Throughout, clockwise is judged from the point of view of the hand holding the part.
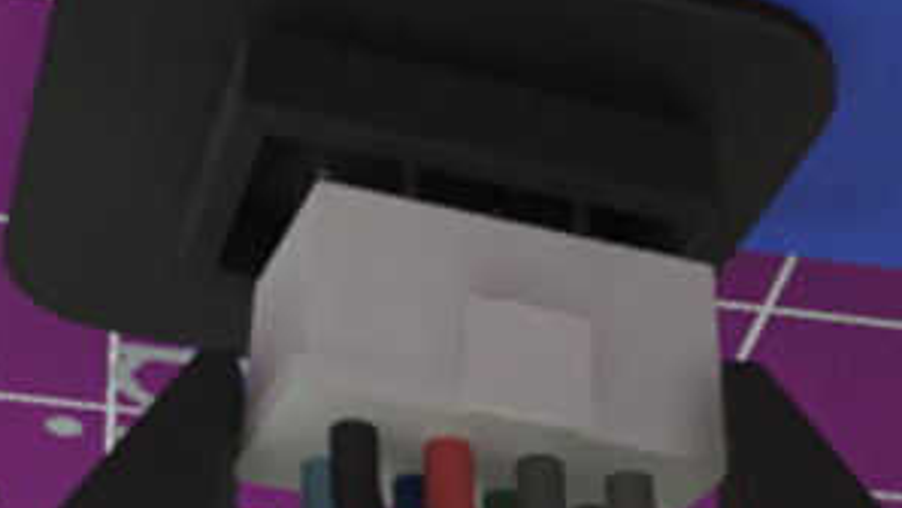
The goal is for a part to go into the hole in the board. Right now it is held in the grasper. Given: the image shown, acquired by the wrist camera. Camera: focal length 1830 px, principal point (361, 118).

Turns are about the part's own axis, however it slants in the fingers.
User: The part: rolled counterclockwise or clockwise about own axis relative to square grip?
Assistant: clockwise
